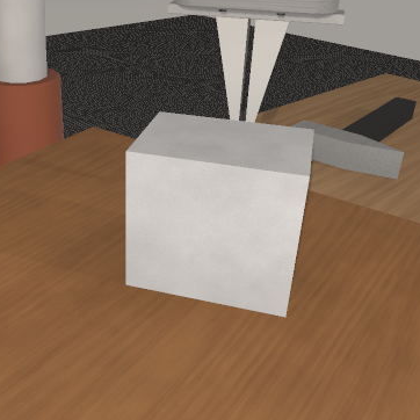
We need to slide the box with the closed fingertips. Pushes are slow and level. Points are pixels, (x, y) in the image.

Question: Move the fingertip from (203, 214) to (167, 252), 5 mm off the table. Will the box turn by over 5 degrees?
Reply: Yes
